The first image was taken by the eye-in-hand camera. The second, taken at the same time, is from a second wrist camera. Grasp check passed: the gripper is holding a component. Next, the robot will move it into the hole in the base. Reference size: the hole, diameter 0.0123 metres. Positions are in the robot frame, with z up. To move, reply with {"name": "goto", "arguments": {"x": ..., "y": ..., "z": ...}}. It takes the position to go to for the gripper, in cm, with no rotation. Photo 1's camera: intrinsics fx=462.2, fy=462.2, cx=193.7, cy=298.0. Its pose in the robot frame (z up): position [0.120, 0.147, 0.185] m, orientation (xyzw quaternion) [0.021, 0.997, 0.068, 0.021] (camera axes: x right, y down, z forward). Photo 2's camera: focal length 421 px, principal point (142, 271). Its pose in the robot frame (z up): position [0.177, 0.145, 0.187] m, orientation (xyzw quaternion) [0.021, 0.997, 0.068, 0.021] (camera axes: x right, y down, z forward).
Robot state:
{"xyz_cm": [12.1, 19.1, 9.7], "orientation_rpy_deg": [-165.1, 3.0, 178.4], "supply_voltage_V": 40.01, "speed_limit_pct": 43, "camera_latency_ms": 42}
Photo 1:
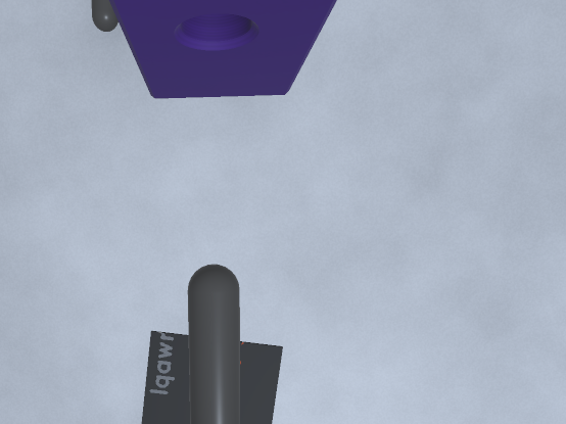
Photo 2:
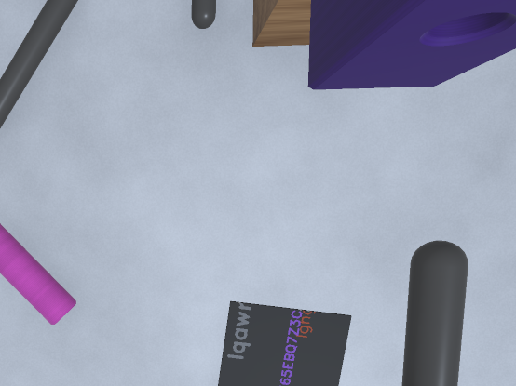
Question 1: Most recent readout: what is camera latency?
42 ms
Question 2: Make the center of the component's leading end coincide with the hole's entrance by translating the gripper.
{"name": "goto", "arguments": {"x": 11.9, "y": 15.1, "z": 9.8}}
